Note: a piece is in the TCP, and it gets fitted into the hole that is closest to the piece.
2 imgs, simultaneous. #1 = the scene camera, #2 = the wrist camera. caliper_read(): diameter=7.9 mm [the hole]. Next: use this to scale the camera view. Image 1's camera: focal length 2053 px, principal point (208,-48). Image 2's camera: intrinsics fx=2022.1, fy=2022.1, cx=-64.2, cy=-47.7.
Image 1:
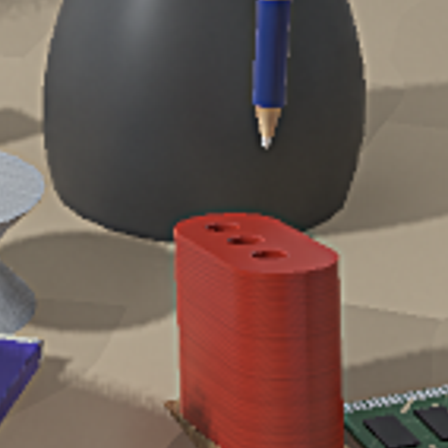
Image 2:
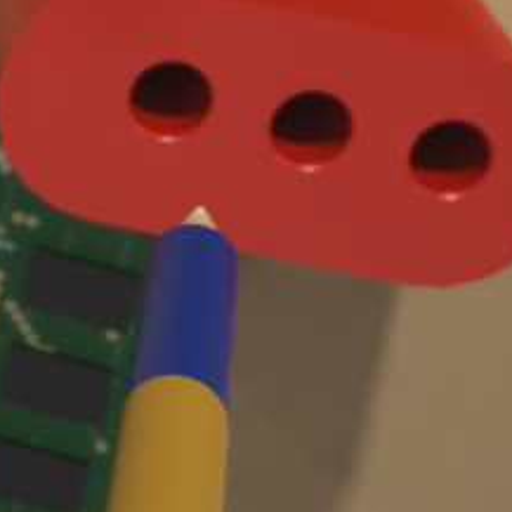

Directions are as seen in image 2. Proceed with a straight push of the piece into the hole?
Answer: No. Tilt the piece's rear end 9° to the right and 4° away from the viewer, pivoting on its leading end. Then push it straight in.
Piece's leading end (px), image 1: (266,147)
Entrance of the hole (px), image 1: (269,254)
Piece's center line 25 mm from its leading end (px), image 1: (272,41)
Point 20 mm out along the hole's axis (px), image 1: (266,167)
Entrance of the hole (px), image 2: (170,101)
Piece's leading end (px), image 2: (200,211)
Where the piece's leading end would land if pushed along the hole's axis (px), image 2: (170,101)
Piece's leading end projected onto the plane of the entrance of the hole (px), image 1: (269,254)

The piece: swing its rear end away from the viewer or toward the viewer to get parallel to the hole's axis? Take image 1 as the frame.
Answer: Away

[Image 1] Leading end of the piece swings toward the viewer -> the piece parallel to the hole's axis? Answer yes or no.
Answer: Yes

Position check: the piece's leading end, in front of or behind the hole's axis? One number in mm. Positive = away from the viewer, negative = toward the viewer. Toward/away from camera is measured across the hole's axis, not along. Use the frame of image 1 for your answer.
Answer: 0.0
